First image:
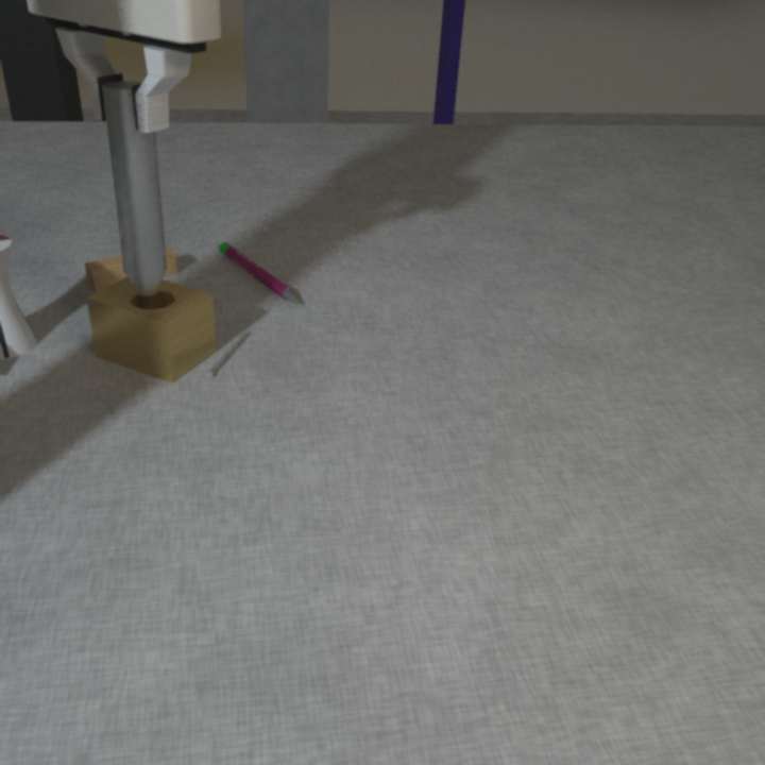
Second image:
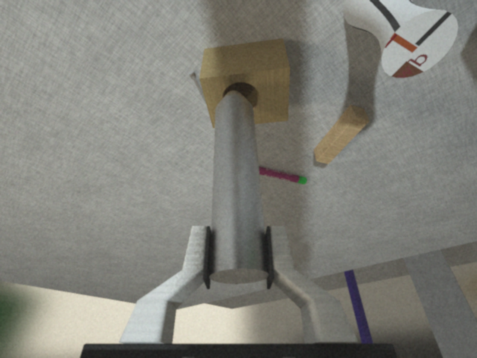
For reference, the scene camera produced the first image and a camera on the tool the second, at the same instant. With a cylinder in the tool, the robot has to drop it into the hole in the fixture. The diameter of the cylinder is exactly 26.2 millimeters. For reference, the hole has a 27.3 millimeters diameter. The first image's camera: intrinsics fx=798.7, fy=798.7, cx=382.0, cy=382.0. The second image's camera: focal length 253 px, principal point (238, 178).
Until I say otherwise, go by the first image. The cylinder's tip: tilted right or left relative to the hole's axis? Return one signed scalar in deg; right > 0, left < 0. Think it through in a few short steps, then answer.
Tip at (147, 291)
50 mm back along its center line: (140, 215)
If it were straight, that would be at (138, 216)
The difference has a component of 1.2 px right
At about 1.73 px/mm, that's 1.2 / 1.73 = 0.7 mm
Its back end leans asin(0.7 / 50) = 1° that way, so its tip points left
Answer: -1
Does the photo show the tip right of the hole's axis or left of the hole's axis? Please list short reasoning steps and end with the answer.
Tip at (147, 291), hole at (153, 299)
Gap along the axis ≈ 9.8 mm
Pushed straight in, it lands at (149, 305)
Its miss has a component of 4.4 px left
Scale that way ≈ 1.61 px/mm
Offset = 4.4 / 1.61 = 2.7 mm
Answer: Left
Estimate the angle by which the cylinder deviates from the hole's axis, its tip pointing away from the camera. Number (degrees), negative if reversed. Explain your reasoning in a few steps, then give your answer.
Tip at (147, 291)
50 mm back along its center line: (140, 215)
If it were straight, that would be at (138, 216)
The difference has a component of 1.5 px away from the camera
At about 0.6 px/mm, that's 1.5 / 0.6 = 2.5 mm
Its back end leans asin(2.5 / 50) = 3° that way, so its tip points toward the camera
Answer: -3
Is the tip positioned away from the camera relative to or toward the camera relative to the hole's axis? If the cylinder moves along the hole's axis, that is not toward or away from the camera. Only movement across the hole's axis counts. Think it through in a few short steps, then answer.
The first image: tip at (147, 291), hole at (153, 299)
The second image: tip at (234, 97), hole at (240, 98)
Let g be the gap along the axis, d the offset away from the first image's camera, and s the offset to the right in the first image
s ≈ -2.7 mm
In the first image it looks 4.9 mm out along the axis: 0.9 g + 0.44 d = 4.9
In the second image it looks -4.9 mm across the axis (right is positive): 0.76 d - 0.65 s = -4.9
Solving: g = 9.7 mm, d = -8.8 mm
Answer: Toward
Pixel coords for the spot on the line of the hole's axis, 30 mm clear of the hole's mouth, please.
(148, 256)
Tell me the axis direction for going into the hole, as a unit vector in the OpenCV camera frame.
[-0.05, 0.84, 0.54]
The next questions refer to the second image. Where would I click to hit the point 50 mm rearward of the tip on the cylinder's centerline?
(235, 150)
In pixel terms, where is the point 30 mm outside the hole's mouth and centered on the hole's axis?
(241, 124)
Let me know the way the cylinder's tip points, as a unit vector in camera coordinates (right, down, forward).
[-0.03, -0.82, 0.57]
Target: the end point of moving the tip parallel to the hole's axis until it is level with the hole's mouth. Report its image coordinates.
(234, 89)
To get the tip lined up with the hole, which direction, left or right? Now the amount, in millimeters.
Right, 5.1 mm
